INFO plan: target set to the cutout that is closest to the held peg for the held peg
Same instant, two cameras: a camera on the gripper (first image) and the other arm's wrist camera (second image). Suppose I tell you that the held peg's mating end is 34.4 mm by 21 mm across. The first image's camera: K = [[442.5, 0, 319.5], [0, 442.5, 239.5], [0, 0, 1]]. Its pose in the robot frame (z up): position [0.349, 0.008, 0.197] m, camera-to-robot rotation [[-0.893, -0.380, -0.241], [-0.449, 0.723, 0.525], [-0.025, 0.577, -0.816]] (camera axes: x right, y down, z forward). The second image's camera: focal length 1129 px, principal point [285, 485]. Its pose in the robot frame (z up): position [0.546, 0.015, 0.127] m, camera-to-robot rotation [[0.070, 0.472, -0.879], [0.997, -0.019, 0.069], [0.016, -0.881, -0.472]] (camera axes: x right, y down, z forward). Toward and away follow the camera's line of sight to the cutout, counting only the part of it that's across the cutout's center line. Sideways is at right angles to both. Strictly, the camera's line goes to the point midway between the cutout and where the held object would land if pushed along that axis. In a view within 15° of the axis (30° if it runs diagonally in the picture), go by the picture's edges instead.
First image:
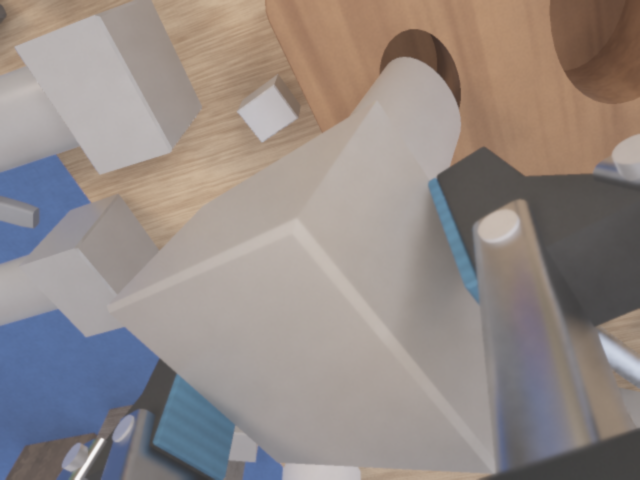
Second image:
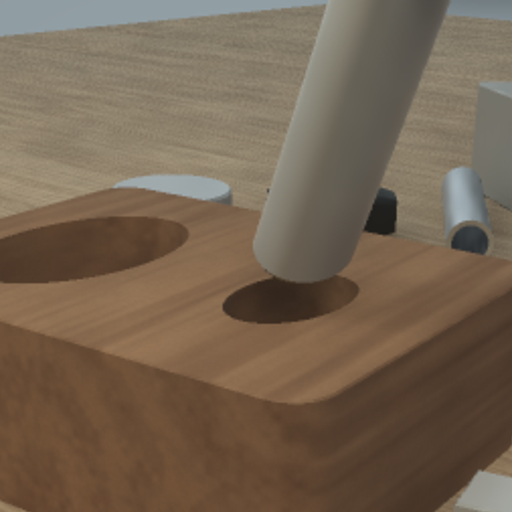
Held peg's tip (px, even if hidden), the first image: [421, 105]
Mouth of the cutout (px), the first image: [420, 88]
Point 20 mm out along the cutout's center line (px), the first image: [431, 108]
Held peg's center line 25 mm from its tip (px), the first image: [403, 142]
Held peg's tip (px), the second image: [303, 249]
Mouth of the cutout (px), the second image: [292, 296]
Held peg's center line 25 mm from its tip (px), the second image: [339, 147]
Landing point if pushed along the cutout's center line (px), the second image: [302, 296]
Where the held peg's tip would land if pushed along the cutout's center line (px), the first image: [416, 95]
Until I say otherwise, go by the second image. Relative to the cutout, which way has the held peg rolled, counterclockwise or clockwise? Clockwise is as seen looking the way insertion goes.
Counterclockwise
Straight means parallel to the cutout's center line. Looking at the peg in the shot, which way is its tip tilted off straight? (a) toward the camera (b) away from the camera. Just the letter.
b
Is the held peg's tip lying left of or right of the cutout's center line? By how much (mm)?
2.3 mm right
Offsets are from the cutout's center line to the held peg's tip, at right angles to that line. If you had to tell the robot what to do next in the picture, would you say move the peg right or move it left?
I'd say move it left.
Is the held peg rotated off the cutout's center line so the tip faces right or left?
Left
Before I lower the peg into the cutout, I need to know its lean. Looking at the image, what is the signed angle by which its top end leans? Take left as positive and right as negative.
-16°
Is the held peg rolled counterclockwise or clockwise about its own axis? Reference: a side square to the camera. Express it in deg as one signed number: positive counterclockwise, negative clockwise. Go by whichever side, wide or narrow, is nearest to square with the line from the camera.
-13
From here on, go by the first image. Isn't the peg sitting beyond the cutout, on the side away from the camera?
Yes
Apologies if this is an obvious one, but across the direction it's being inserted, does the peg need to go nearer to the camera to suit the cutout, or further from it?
nearer
